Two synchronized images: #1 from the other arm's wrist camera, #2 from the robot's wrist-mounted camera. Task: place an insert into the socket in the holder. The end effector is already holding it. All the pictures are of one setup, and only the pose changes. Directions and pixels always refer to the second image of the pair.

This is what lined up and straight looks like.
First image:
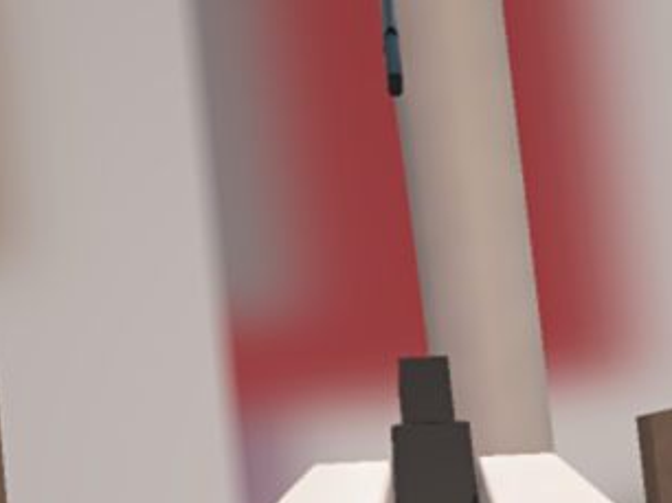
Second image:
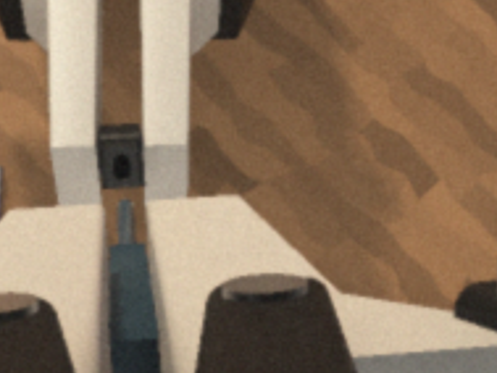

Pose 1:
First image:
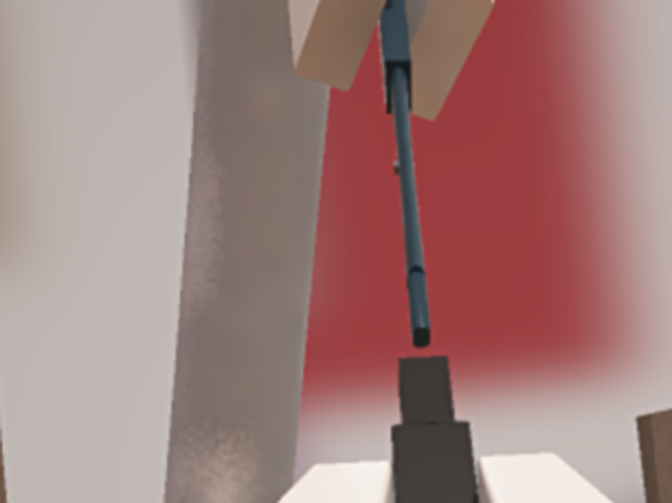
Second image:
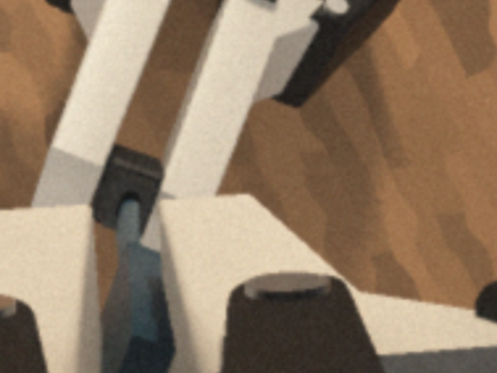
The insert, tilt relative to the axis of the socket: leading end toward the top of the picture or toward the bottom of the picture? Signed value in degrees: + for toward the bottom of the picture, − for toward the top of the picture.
0
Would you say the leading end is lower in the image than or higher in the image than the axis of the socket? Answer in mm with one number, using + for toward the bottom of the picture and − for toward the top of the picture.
-0.1
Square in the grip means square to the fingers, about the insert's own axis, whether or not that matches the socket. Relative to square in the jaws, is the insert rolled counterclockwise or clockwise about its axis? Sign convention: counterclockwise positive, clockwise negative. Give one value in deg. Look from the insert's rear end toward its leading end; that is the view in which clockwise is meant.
-23
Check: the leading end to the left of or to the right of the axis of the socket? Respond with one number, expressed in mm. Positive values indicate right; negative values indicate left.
-0.3
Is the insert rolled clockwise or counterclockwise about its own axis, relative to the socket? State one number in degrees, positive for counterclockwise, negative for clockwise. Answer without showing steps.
0

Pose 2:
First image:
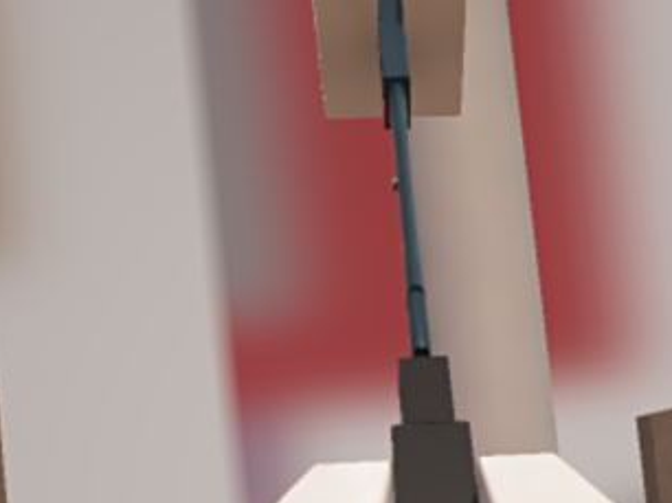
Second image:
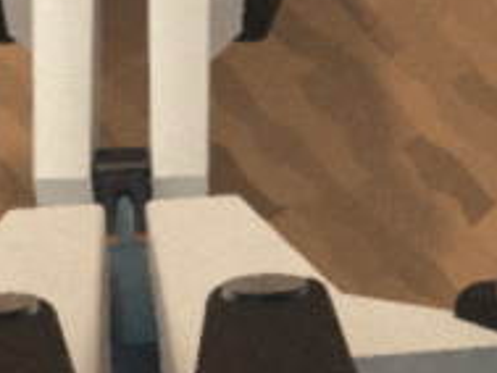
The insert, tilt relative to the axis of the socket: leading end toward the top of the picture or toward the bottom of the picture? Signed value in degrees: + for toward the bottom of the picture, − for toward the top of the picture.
0
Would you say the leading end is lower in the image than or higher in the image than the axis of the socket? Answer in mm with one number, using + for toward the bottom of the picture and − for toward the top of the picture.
-0.2
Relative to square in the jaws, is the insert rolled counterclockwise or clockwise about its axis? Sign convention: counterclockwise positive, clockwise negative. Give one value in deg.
0
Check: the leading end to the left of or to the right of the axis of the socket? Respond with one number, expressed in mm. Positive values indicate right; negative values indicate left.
0.0
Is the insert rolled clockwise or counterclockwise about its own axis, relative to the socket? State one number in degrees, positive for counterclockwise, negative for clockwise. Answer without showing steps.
0

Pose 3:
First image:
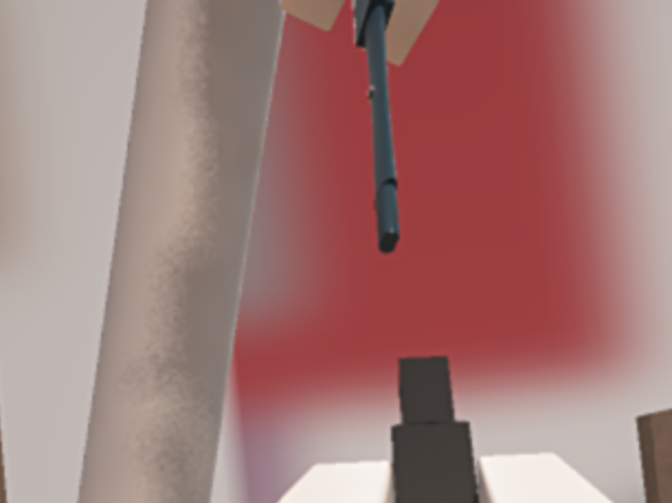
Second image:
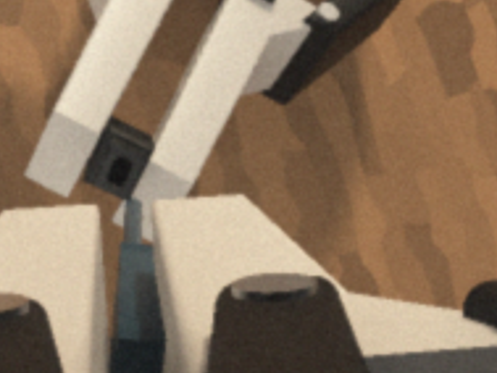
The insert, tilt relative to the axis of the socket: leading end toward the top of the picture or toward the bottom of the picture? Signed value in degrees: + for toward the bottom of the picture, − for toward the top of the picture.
0
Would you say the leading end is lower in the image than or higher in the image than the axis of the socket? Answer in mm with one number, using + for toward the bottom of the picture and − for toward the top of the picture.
3.0
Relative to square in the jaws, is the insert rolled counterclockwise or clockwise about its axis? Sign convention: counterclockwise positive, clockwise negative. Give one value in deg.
-10
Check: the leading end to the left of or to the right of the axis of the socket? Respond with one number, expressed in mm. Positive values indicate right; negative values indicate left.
1.7
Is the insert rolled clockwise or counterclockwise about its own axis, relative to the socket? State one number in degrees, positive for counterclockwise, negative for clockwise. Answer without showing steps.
19

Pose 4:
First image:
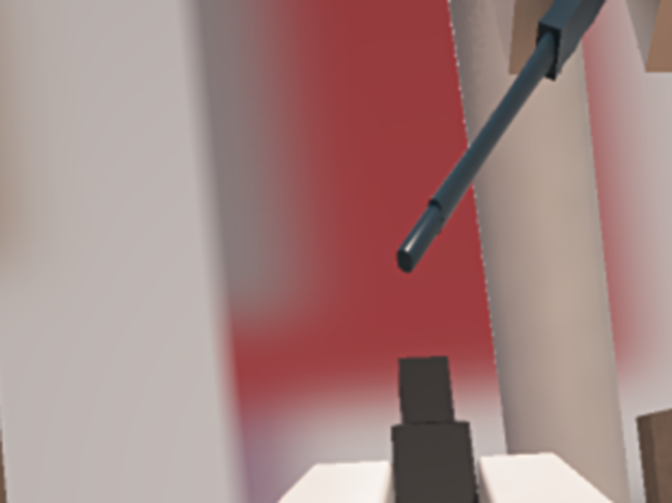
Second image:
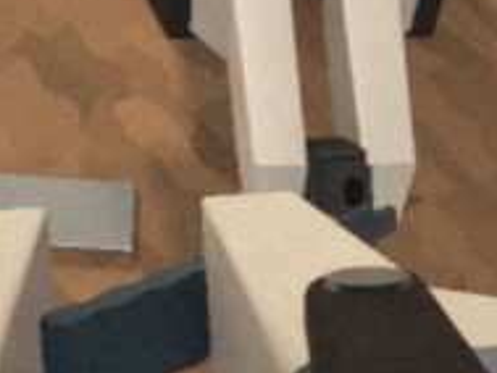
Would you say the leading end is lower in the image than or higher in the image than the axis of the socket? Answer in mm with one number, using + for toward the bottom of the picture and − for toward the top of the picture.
1.0
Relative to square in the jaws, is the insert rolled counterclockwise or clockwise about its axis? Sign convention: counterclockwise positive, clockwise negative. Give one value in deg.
-1
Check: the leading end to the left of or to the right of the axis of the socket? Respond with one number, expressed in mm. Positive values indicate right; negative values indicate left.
1.0
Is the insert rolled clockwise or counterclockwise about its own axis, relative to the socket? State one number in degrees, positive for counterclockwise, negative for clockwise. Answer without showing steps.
0

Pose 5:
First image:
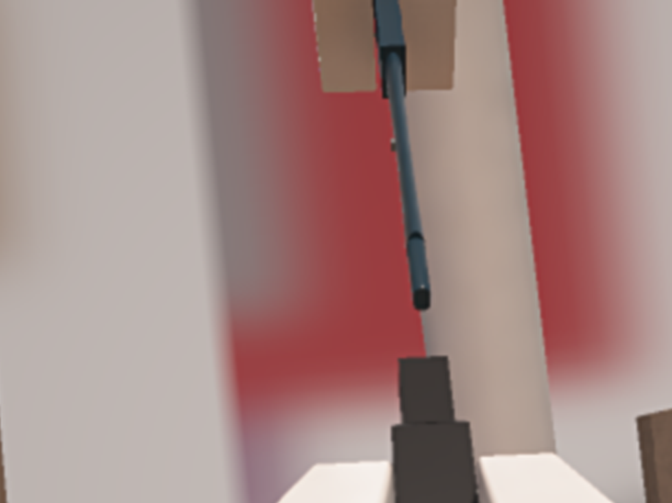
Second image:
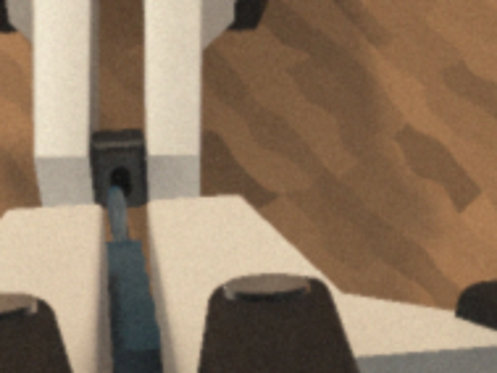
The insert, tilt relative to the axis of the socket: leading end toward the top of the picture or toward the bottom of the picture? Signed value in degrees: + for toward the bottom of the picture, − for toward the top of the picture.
-2
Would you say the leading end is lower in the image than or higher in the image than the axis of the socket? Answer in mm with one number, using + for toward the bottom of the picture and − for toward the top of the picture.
0.9
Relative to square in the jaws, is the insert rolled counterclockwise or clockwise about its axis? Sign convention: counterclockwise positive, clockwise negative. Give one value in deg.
0
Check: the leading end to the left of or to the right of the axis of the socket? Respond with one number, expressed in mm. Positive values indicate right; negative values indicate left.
-0.9
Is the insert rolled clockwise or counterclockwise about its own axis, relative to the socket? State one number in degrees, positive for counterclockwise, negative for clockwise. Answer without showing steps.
0
